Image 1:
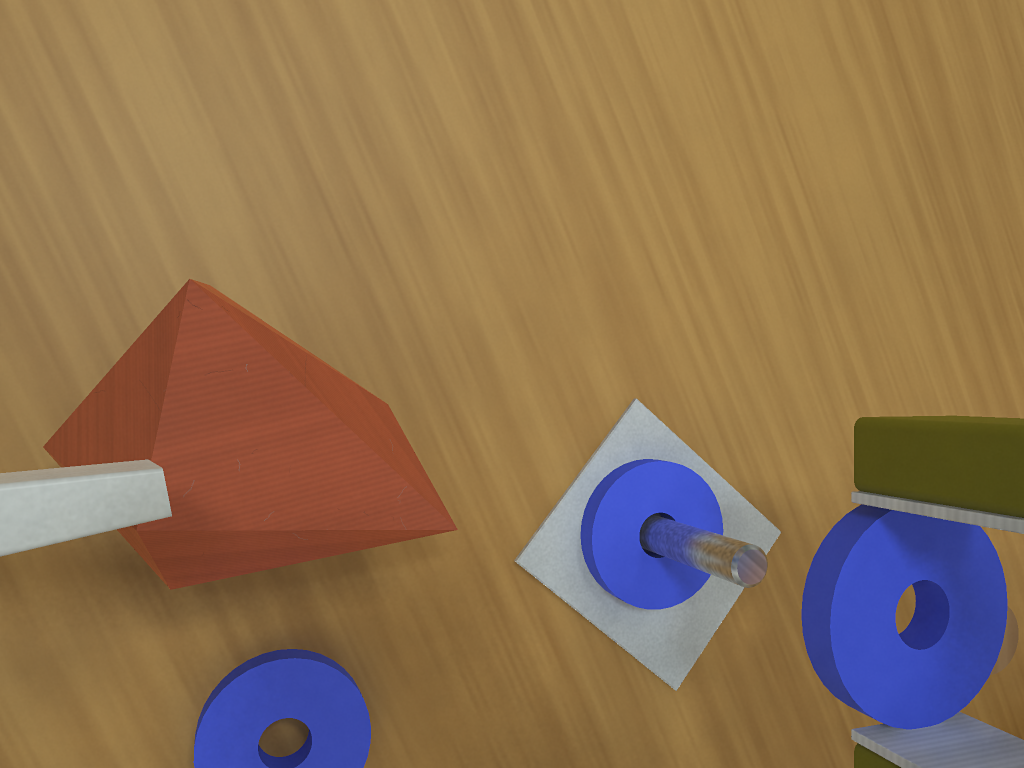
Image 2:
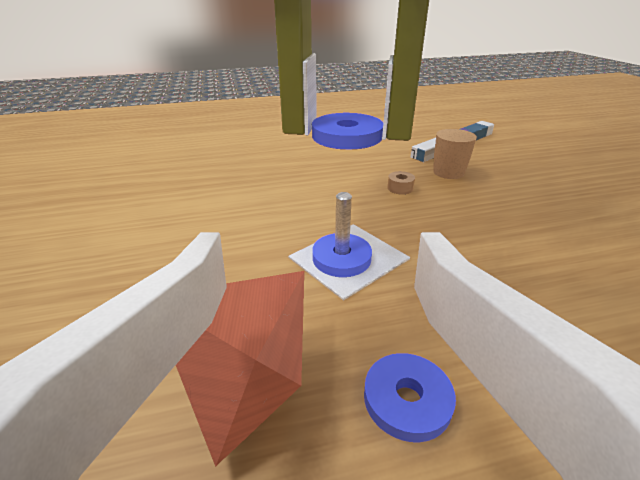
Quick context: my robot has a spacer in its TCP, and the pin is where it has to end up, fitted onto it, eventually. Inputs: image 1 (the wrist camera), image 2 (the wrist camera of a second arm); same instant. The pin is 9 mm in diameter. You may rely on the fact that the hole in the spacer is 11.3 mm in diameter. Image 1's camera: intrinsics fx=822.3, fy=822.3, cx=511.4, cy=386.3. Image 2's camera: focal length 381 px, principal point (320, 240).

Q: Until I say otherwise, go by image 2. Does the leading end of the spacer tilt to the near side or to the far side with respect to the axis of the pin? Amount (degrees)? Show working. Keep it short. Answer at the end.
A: If it were straight, the spacer would be seen about 70° from end-on
It's seen about 70° from end-on
Its rear end leans 70 - 70 = 0°
So: 0°
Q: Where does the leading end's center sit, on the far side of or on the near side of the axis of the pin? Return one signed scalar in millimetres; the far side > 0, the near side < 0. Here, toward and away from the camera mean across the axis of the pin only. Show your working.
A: Image 2: leading end at (347, 136), pin at (343, 194)
Image 1: leading end at (889, 604), pin at (752, 566)
Let g be the gap along the axis, d the offset away from image 2's camera, and s the offset to the right in image 2
s ≈ 0.7 mm
In image 2 it looks 30.4 mm out along the axis: 0.88 g + 0.47 d = 30.4
In image 1 it looks -1.6 mm across the axis (down is positive): -0.44 d + 0.9 s = -1.6
Solving: g = 31.8 mm, d = 5.1 mm
So: 5.1
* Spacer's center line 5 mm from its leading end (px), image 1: (912, 611)
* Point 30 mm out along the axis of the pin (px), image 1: (858, 603)
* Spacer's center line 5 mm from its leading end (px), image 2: (347, 127)
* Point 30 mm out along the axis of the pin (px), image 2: (345, 143)
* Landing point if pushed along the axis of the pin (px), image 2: (345, 190)
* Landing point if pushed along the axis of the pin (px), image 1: (772, 565)
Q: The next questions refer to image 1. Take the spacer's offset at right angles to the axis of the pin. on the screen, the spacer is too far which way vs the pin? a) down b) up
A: b
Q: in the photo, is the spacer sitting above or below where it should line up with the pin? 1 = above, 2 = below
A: 1
